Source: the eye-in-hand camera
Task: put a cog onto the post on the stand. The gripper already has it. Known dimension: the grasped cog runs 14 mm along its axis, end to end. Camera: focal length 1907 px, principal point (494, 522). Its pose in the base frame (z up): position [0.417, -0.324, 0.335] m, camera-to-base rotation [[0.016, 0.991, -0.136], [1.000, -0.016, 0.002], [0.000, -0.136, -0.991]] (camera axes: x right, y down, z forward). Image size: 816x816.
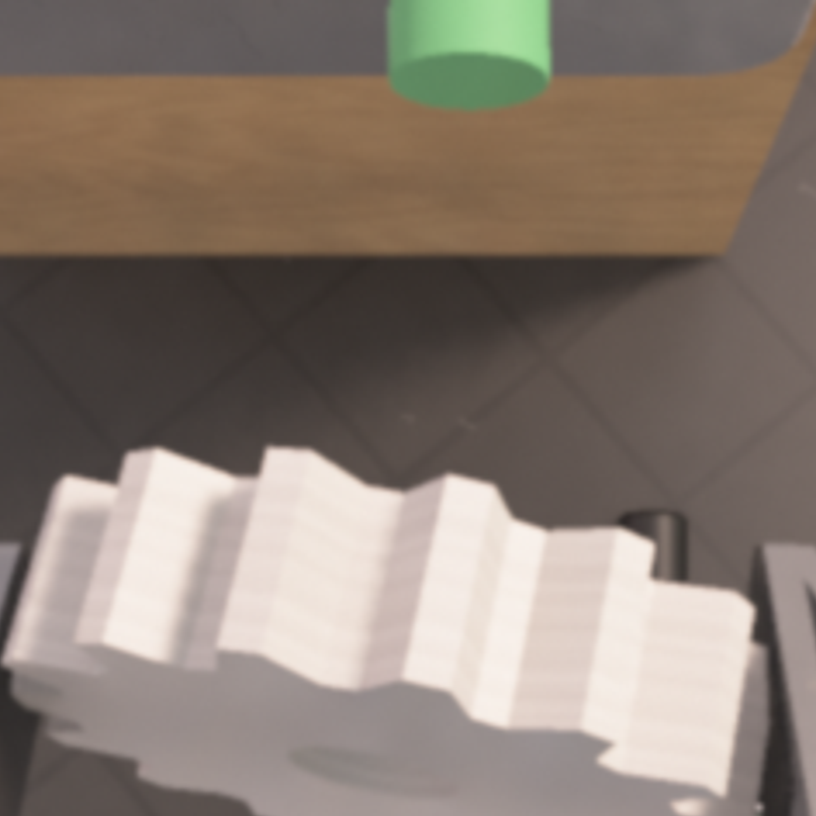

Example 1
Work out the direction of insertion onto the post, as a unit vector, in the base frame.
[-1.00, 0.02, 0.00]
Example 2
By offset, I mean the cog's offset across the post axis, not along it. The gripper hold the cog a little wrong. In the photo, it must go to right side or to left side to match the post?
Right side
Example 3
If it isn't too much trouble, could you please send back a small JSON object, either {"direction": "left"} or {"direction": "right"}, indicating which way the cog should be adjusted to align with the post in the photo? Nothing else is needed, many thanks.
{"direction": "right"}
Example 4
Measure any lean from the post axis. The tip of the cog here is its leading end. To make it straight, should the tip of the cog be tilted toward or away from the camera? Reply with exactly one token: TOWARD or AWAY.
TOWARD
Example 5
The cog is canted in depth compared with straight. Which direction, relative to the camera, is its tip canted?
Away from the camera
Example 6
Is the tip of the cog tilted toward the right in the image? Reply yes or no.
yes
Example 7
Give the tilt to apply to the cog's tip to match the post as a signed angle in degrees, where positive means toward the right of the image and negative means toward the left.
-11°
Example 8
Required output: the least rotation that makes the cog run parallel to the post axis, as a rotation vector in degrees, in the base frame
[0, 13, 11]
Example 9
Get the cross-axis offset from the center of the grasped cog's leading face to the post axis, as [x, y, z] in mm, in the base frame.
[0.1, 4.6, 1.5]
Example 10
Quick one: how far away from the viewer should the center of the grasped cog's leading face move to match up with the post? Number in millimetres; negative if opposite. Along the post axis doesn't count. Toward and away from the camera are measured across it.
-1.6
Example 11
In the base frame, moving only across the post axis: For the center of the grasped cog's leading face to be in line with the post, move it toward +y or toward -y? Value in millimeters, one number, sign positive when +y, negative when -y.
4.6
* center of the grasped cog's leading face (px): (410, 604)
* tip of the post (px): (469, 82)
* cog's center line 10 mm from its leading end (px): (384, 723)
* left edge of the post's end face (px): (389, 81)
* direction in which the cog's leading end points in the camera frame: [0.19, -0.92, 0.35]
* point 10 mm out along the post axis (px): (468, 199)
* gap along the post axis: 42.9 mm
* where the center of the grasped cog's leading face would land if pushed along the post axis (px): (413, 88)
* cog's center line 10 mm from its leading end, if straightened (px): (410, 730)
